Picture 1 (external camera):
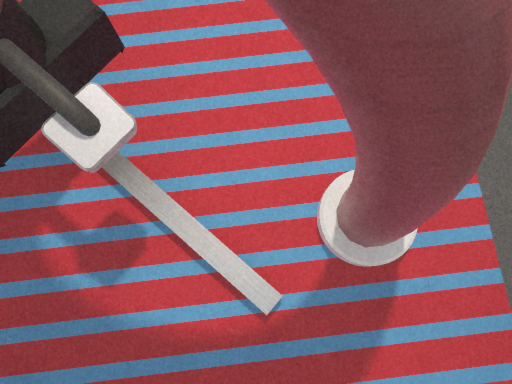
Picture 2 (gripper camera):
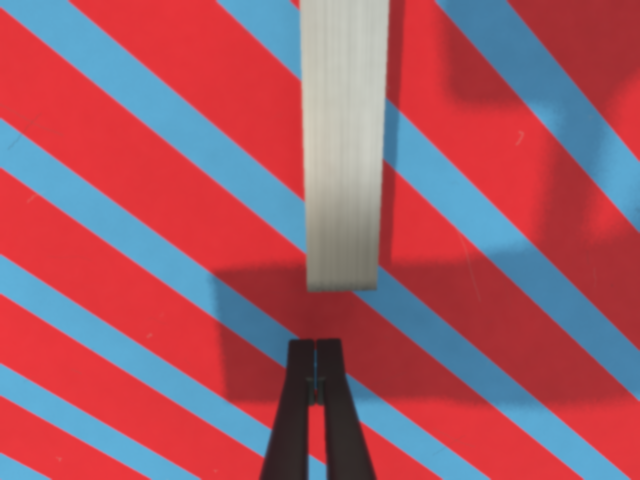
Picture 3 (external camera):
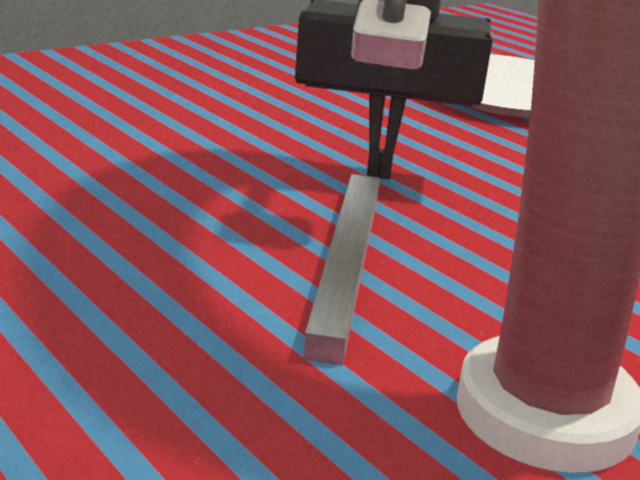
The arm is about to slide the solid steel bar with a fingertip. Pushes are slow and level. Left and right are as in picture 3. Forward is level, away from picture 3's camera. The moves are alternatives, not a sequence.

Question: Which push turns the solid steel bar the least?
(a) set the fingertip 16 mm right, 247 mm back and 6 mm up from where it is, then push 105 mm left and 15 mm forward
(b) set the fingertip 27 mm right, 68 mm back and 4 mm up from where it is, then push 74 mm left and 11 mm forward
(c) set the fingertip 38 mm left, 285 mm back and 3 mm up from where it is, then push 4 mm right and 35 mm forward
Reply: (c)

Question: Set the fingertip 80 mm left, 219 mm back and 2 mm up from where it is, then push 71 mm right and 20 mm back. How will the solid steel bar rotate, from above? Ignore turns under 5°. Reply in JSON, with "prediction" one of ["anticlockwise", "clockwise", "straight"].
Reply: {"prediction": "anticlockwise"}

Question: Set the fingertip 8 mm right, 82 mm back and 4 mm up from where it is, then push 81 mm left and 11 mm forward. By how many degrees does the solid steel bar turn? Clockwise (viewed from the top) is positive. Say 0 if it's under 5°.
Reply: -32

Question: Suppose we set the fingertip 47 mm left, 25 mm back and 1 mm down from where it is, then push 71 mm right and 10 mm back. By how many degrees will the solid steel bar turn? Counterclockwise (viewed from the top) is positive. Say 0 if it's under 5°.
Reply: -21

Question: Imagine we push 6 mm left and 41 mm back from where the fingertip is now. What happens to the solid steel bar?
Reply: It slides along with almost no turn.

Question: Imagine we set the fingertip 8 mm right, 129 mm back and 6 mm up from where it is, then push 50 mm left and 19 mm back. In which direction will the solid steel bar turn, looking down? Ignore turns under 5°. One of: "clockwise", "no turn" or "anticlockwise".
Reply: no turn
